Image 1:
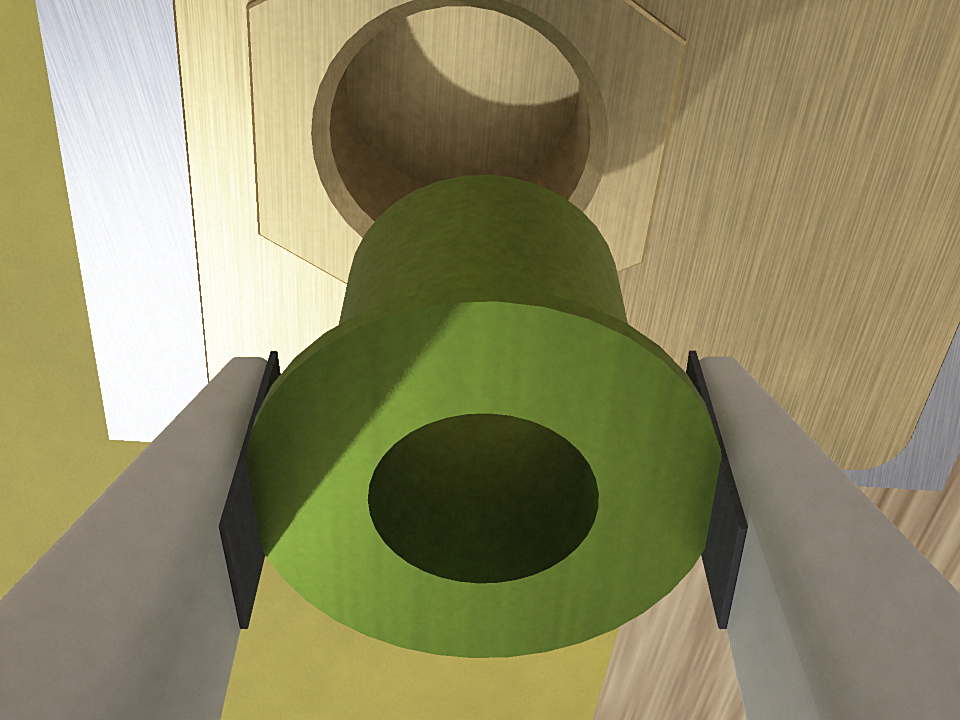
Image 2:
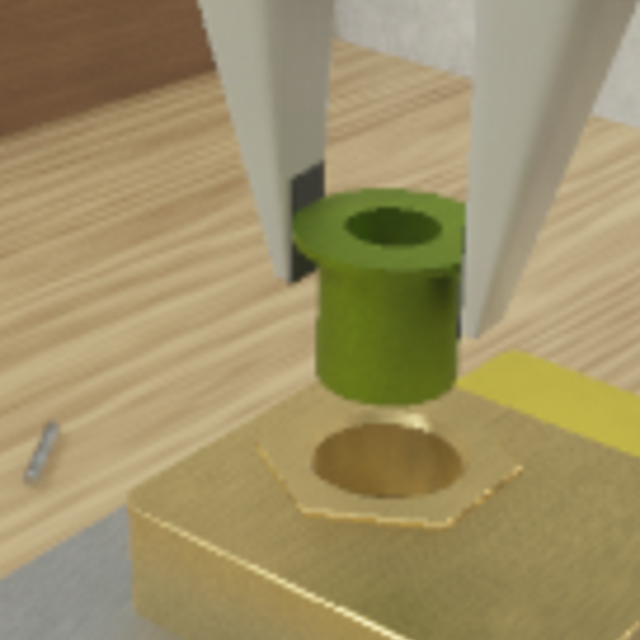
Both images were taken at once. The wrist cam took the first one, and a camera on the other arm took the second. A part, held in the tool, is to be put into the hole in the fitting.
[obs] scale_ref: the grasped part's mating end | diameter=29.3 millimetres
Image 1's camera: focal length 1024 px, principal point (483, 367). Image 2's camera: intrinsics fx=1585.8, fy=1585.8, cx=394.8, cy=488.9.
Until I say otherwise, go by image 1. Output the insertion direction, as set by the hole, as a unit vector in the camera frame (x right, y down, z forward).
[0.00, -0.58, 0.81]
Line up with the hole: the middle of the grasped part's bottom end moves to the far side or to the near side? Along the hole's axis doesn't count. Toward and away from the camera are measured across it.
near side
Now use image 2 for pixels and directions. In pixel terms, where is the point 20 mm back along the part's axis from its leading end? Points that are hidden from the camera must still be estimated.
(390, 283)
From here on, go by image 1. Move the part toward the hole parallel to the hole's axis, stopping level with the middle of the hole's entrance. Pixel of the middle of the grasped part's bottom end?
(483, 198)
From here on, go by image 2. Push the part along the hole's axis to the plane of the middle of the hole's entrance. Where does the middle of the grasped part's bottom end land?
(381, 471)
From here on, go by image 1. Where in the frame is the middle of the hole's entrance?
(460, 145)
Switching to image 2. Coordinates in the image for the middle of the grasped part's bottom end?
(386, 371)
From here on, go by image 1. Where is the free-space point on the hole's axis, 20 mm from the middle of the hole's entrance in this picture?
(456, 221)
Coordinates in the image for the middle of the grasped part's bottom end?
(483, 299)
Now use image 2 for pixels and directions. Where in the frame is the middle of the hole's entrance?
(387, 453)
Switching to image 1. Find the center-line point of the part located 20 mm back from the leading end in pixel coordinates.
(483, 414)
